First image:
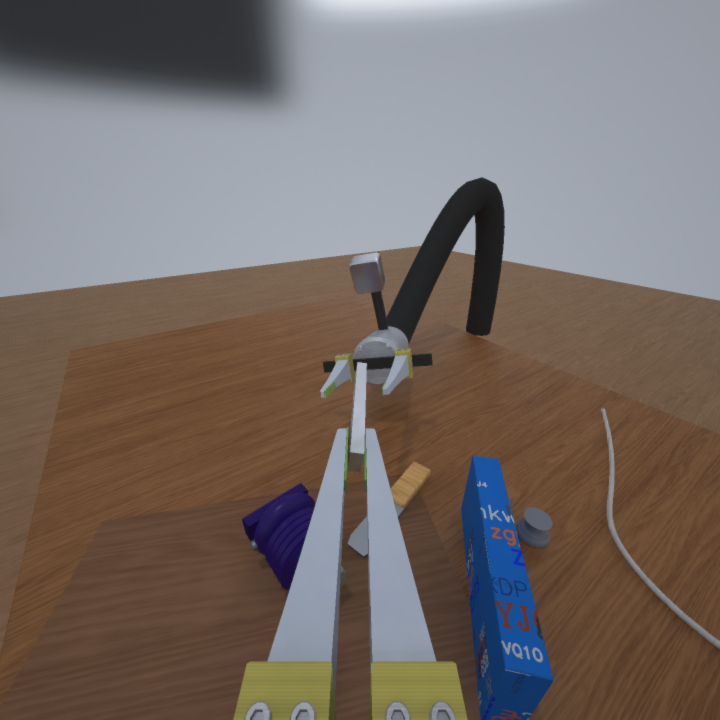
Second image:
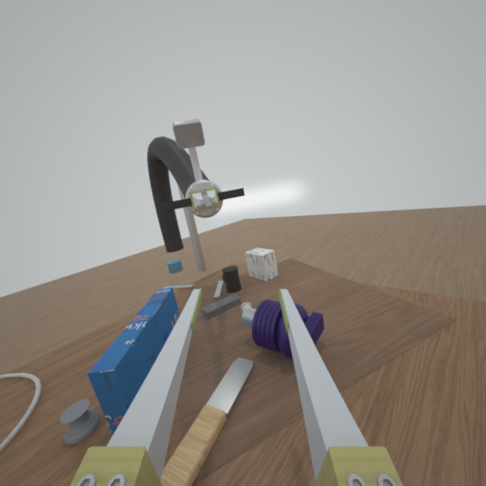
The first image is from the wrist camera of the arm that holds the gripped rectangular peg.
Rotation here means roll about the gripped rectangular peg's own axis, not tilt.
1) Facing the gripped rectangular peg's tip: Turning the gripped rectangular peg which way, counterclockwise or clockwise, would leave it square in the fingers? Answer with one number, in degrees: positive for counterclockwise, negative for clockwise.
-9
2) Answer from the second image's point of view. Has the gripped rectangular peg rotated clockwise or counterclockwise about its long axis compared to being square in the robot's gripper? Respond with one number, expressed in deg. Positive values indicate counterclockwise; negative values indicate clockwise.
+9
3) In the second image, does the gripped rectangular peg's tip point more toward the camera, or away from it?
toward
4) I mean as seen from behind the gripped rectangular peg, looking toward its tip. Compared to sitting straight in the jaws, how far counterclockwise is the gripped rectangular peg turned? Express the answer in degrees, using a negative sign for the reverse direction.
-9
